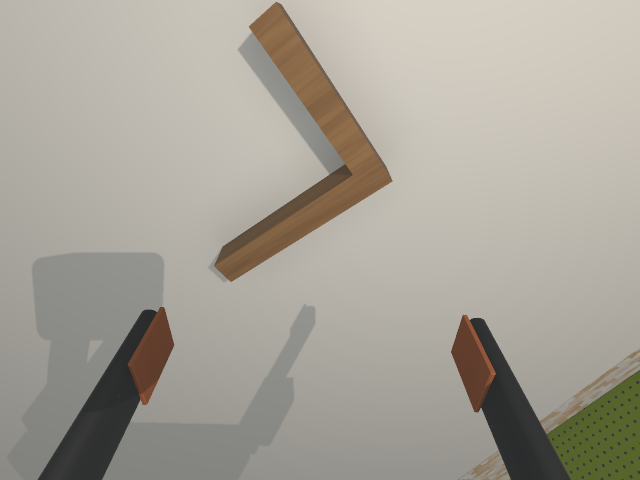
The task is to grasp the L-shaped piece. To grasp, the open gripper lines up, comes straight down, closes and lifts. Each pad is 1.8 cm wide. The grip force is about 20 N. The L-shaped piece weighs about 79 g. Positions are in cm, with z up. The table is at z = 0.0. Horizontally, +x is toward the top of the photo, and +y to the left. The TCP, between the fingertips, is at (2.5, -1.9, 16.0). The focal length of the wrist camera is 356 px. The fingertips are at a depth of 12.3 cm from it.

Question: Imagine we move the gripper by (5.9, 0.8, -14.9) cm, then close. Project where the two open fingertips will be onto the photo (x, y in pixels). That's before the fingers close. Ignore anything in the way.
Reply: (224, 79) and (385, 84)

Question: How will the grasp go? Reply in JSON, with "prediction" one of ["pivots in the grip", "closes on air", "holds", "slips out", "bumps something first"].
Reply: {"prediction": "holds"}

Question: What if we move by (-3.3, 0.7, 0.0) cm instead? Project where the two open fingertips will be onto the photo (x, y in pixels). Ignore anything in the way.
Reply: (172, 387) and (423, 393)

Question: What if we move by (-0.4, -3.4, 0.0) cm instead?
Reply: (268, 335) and (549, 342)

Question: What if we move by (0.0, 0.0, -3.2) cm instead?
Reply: (197, 271) and (432, 277)

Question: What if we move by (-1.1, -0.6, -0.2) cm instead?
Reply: (195, 345) and (465, 352)

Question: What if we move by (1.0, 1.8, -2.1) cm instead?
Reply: (138, 266) and (398, 273)

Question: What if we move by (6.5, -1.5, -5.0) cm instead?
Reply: (220, 100) and (487, 109)

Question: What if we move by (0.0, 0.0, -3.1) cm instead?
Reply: (197, 272) and (432, 278)

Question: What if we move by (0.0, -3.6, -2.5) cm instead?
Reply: (280, 281) and (524, 288)
